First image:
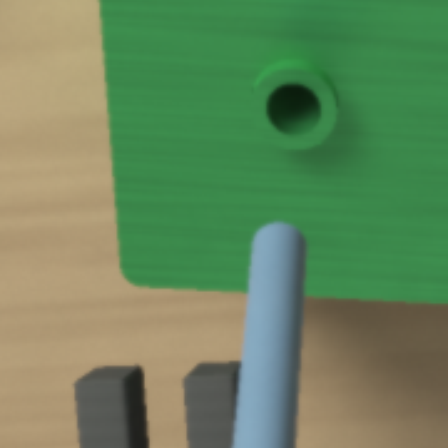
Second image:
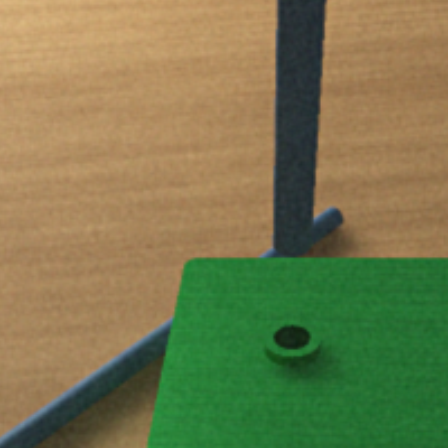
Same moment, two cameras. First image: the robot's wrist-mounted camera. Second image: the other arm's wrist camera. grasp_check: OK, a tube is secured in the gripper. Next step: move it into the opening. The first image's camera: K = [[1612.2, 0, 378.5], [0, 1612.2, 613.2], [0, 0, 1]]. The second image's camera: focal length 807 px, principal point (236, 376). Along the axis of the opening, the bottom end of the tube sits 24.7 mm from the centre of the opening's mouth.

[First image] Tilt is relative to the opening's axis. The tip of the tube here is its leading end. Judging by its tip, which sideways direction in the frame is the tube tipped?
Left
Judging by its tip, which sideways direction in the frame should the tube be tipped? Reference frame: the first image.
Right
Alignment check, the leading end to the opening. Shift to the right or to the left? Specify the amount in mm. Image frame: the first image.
1 mm left
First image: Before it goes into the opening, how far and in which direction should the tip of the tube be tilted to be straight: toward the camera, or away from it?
3° away from the camera
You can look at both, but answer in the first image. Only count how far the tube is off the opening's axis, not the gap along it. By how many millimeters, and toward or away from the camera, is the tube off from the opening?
5 mm away from the camera.
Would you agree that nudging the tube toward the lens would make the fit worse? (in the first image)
No
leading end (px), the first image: (280, 246)
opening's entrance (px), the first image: (293, 109)
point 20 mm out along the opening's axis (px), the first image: (280, 185)
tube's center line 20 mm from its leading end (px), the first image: (272, 349)
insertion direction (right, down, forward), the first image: [0.04, -0.68, 0.74]
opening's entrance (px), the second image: (292, 337)
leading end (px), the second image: (292, 244)
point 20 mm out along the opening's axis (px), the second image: (291, 249)
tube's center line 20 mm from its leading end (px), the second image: (296, 133)
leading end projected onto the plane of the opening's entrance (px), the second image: (292, 356)
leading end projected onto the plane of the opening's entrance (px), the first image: (295, 149)
